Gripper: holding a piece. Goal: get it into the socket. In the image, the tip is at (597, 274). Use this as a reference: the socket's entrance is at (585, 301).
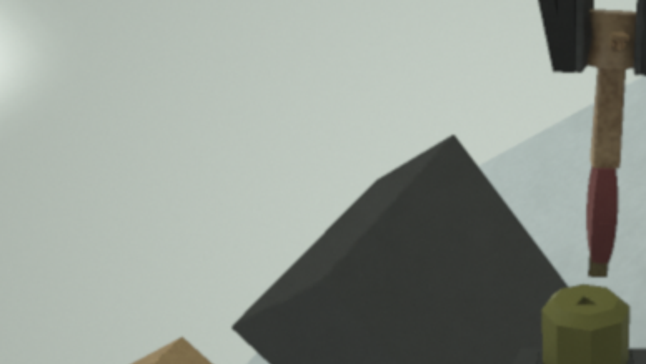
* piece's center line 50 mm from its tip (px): (613, 38)
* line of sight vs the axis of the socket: 62°
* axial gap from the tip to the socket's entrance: 6.9 mm
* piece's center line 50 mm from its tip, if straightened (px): (599, 38)
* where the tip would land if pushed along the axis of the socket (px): (596, 302)

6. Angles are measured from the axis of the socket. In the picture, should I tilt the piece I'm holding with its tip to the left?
No

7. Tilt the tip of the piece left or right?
Right

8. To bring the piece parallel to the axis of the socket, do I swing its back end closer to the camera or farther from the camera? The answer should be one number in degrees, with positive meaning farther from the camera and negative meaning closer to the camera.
0

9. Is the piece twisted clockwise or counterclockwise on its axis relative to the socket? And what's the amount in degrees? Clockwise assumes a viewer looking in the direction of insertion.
Unclear from this view: somewhere between 23° clockwise and 16° counterclockwise. I'd look again from closer, or from another side.
